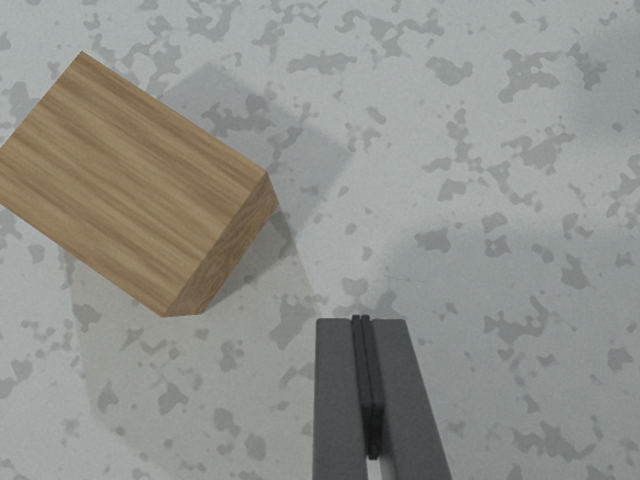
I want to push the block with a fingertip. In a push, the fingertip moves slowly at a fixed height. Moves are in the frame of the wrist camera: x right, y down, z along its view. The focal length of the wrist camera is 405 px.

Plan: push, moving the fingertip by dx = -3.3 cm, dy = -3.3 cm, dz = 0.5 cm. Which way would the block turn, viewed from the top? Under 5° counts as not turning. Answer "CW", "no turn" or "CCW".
CCW

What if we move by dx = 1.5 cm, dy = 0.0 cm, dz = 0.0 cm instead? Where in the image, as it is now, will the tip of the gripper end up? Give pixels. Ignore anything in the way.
(419, 339)

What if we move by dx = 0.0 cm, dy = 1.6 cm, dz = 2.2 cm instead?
(351, 374)

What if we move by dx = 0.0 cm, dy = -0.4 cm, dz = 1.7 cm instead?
(353, 311)

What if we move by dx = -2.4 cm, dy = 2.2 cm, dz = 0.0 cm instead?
(259, 428)

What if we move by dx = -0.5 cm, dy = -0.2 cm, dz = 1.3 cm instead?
(336, 321)

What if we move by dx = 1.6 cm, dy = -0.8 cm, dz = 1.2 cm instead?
(413, 300)
